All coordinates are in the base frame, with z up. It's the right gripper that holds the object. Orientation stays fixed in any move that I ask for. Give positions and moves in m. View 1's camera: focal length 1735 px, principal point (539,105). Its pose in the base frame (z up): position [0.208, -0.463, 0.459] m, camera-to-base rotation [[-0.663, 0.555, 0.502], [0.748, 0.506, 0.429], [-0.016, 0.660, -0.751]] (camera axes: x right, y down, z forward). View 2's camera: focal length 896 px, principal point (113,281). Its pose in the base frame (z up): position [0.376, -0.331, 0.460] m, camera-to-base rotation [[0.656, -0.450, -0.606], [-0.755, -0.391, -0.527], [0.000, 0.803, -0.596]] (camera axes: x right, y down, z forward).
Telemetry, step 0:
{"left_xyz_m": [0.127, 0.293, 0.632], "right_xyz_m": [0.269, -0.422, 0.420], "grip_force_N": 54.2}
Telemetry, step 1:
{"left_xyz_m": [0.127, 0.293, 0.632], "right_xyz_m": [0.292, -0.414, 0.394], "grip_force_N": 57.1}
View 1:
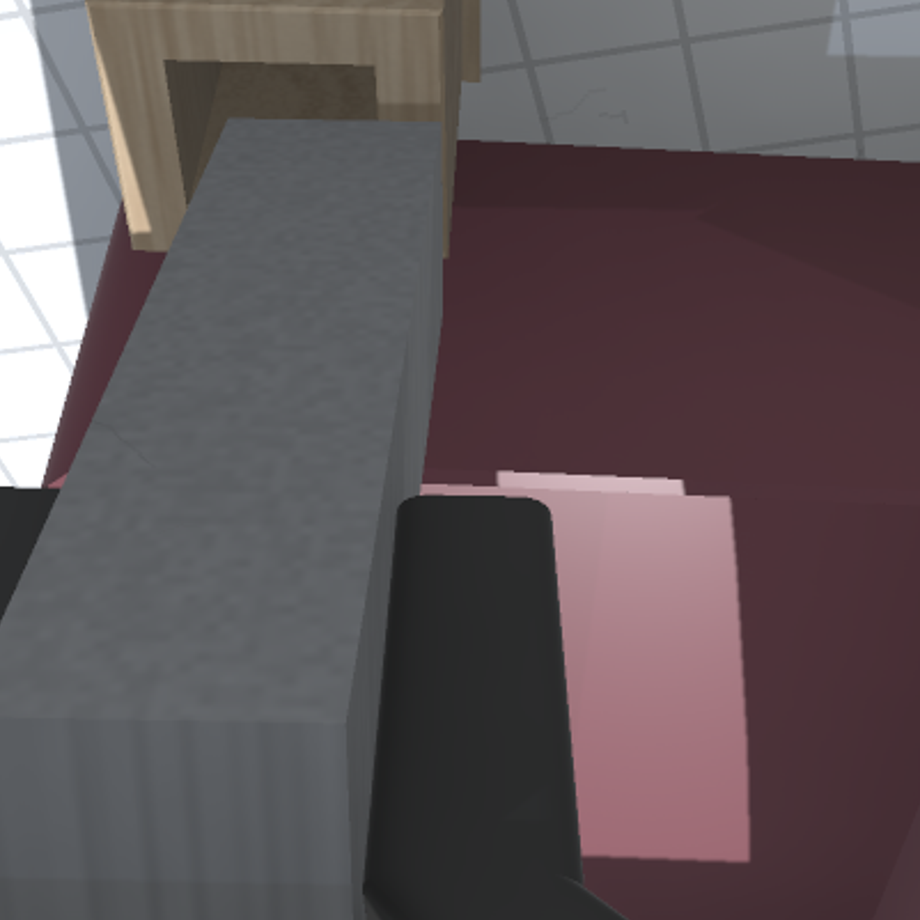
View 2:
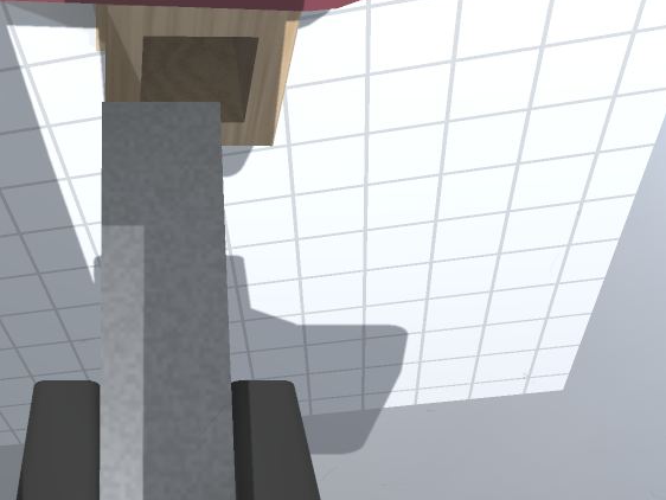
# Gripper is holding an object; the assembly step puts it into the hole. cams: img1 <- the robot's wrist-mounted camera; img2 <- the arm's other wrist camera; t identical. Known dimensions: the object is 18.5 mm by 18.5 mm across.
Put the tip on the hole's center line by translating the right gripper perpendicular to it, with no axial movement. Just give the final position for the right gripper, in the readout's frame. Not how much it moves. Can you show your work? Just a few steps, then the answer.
Now at [0.292, -0.414, 0.394]
Move by [0.005, -0.005, 0.000]
x: 0.292 + 0.005 = 0.297
y: -0.414 - 0.005 = -0.419
z: 0.394 + 0.000 = 0.394
Answer: [0.297, -0.419, 0.394]

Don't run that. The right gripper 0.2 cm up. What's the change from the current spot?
[0.000, 0.000, 0.002]
